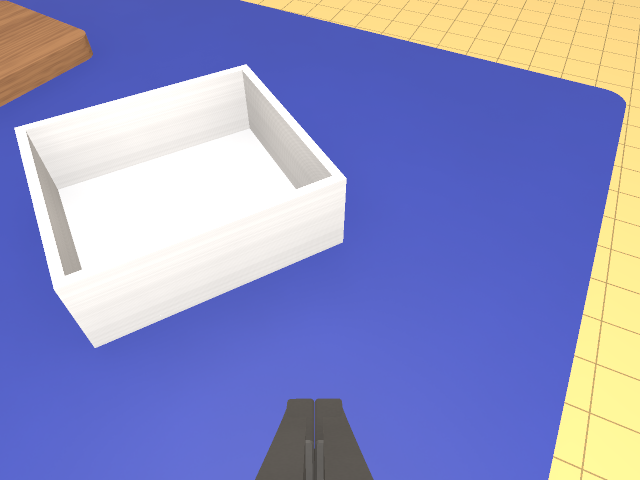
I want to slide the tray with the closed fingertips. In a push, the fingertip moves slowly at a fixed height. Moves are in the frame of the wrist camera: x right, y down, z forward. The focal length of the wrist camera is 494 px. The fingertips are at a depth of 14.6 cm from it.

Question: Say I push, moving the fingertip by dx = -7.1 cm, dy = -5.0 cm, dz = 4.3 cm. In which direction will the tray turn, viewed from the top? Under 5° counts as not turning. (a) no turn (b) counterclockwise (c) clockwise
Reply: c

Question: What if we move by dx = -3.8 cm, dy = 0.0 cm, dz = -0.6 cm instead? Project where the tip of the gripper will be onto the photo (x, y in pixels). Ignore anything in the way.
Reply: (179, 438)

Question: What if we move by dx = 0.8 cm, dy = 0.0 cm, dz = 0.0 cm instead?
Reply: (342, 430)

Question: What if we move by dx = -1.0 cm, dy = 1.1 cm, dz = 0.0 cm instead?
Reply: (279, 467)

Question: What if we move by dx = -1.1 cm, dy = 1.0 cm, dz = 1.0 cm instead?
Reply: (281, 449)

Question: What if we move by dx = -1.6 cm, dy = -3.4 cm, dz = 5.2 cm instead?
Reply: (276, 296)

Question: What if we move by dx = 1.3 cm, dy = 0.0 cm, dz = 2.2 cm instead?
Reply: (354, 405)

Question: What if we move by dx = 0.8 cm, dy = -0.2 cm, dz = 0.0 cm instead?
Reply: (340, 423)
